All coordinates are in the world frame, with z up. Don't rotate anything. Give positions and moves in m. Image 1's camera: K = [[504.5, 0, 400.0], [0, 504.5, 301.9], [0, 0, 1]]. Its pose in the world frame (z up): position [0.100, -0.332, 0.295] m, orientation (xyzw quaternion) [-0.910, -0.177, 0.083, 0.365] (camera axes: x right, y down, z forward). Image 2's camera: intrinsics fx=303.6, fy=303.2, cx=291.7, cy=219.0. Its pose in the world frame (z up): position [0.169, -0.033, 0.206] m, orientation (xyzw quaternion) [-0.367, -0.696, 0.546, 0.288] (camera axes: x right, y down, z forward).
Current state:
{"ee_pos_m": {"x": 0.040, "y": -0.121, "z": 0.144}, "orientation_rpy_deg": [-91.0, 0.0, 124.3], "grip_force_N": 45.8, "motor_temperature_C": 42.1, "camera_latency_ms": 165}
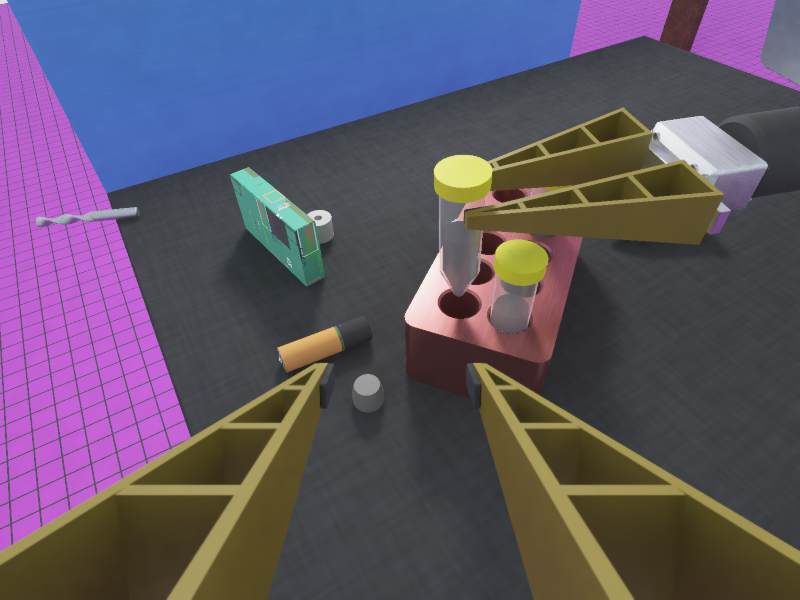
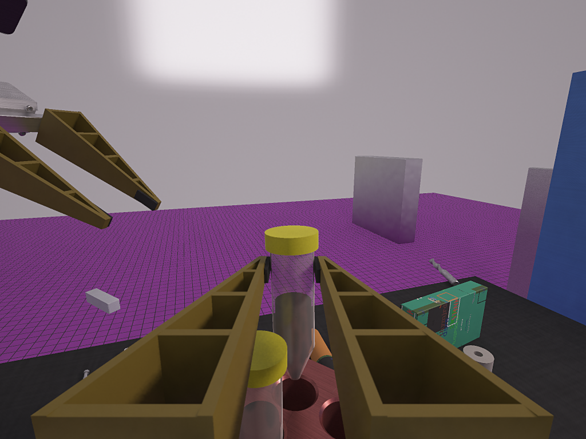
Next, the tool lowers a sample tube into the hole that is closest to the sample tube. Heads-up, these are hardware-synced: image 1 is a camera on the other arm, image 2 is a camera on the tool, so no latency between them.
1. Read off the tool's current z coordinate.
0.144 m
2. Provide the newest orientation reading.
[-91.0, 0.0, 124.3]
